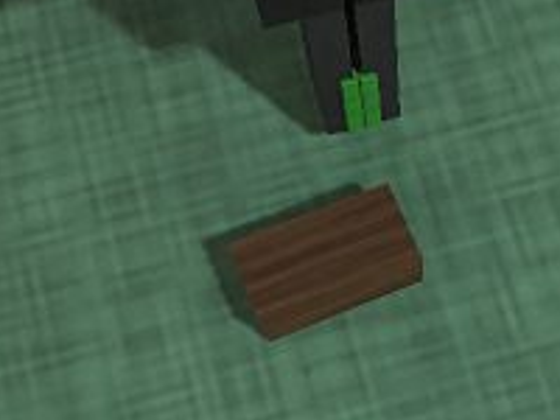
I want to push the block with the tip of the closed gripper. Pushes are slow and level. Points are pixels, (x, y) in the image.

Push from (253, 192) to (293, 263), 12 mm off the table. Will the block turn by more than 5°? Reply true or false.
true
